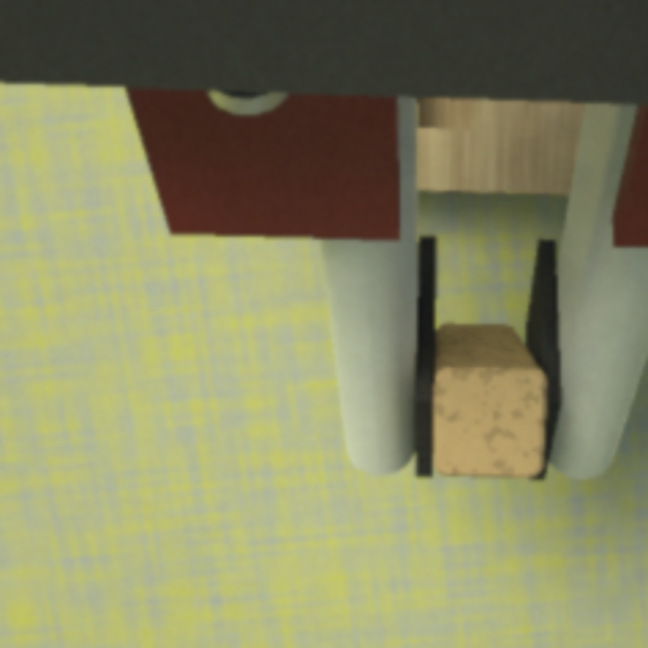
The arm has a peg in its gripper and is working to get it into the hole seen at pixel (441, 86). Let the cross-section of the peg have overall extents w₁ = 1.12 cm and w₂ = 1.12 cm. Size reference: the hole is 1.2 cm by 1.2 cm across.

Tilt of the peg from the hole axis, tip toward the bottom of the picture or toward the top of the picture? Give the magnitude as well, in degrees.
0°

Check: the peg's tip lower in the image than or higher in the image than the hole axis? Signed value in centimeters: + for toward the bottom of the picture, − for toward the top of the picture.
3.85

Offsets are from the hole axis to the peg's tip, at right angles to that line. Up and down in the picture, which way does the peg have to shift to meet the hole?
Up

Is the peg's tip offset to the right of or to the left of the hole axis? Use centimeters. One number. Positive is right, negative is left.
0.42

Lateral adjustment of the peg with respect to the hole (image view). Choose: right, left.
Left

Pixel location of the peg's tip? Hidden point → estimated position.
x=475, y=364

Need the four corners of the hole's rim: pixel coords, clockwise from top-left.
x=401, y=42, x=482, y=45, x=480, y=130, x=400, y=127

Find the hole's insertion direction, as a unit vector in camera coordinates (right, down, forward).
[-0.04, -0.27, 0.96]

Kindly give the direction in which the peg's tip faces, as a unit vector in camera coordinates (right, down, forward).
[-0.04, -0.27, 0.96]

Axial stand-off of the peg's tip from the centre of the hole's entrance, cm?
Can't tell exactly when looking along the axis: probably 1.10 to 3.00 cm. A look from the side would settle it.

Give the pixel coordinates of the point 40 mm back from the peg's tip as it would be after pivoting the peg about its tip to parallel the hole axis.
x=487, y=413
